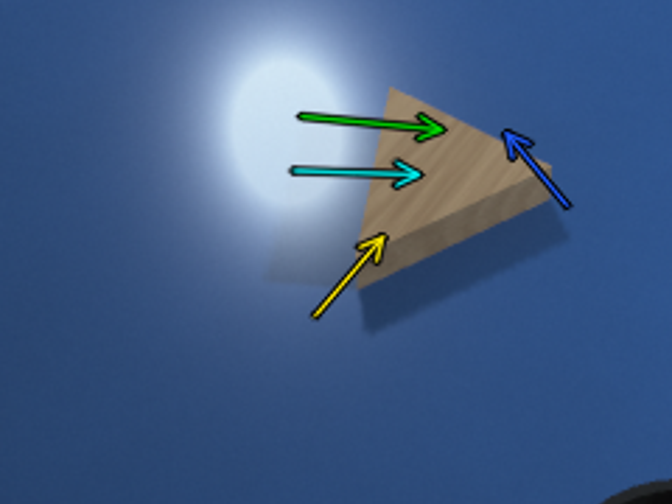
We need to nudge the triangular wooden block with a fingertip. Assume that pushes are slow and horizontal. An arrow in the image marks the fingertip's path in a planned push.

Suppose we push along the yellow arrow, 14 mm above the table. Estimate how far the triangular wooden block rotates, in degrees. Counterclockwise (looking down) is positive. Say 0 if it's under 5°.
0
